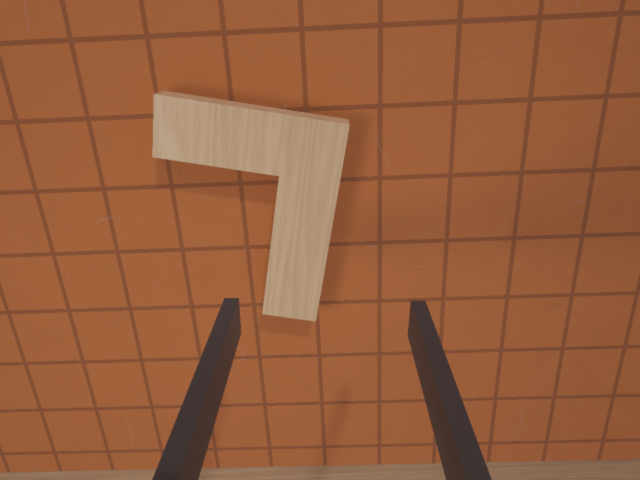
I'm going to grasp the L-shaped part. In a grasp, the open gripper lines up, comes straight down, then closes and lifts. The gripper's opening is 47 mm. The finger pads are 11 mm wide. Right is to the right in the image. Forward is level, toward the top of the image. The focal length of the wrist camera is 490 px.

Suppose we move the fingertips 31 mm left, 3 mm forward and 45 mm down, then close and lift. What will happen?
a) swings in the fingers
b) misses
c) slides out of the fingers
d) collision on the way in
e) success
d

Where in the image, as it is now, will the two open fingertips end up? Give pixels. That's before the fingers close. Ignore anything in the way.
[176, 241] and [305, 242]

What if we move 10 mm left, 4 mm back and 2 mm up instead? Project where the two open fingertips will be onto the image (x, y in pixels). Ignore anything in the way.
[206, 331] and [374, 333]

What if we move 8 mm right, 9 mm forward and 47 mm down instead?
[283, 225] and [413, 227]

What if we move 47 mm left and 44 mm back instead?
[101, 433] and [249, 436]

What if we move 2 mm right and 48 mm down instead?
[266, 246] and [393, 248]

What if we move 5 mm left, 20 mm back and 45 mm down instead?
[250, 296] and [374, 298]

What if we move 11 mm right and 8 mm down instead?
[283, 300] and [443, 302]

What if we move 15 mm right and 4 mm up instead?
[291, 322] and [464, 324]
